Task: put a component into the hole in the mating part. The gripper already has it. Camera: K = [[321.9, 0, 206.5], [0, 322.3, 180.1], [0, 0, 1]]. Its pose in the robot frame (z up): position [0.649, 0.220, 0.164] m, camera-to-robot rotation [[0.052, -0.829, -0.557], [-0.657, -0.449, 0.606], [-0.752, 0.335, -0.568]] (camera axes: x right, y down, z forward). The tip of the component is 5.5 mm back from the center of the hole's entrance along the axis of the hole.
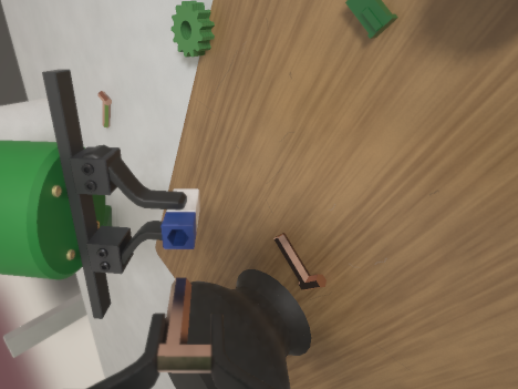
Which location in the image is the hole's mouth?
(177, 237)
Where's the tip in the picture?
(181, 284)
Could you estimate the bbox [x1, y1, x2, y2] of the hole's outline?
[167, 229, 188, 245]
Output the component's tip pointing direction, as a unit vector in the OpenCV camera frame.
[0.01, -0.38, 0.92]
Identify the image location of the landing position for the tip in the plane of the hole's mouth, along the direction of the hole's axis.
(183, 275)
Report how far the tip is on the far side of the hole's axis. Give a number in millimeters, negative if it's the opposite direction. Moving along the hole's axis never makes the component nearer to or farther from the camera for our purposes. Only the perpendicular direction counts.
+19.5
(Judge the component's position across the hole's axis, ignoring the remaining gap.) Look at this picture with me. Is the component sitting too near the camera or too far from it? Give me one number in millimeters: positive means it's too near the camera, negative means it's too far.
-19.5 mm
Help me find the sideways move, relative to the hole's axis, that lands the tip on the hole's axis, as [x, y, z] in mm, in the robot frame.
[19.7, 4.5, -0.3]
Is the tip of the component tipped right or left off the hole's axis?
left
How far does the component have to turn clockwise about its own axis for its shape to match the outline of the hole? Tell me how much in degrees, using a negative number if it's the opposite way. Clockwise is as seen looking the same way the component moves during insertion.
0
